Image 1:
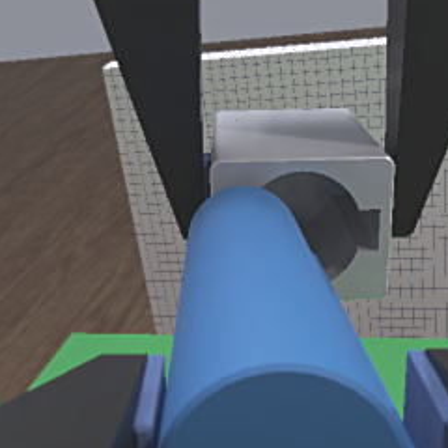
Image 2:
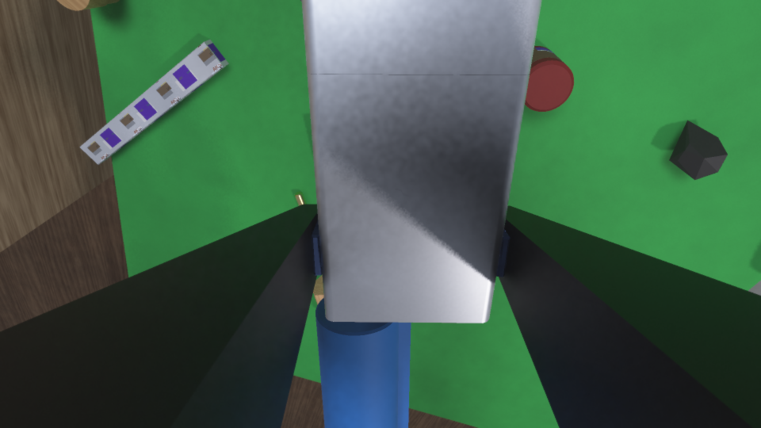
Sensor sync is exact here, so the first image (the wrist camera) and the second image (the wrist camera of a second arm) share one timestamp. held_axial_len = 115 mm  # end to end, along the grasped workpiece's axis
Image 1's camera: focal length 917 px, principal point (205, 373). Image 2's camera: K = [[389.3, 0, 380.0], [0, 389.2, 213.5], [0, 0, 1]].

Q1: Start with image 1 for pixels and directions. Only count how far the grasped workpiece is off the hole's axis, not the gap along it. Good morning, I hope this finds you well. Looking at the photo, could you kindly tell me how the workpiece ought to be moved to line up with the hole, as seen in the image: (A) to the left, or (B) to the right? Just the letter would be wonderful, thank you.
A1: B
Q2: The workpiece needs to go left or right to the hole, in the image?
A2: Right
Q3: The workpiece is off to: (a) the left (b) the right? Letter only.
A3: a
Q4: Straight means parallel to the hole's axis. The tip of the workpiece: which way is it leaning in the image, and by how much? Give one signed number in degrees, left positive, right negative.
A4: 2°
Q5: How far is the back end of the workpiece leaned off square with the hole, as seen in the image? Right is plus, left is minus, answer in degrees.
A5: 2°
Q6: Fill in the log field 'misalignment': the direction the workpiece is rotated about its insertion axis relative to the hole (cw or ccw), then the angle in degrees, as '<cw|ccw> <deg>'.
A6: cw 23
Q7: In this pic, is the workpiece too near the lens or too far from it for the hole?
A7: Too near
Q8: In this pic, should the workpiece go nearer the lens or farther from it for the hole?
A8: Farther
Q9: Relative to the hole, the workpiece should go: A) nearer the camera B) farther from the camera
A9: B
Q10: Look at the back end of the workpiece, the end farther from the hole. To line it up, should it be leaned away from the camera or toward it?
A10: Away
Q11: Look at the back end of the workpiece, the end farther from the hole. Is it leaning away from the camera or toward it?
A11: Toward it
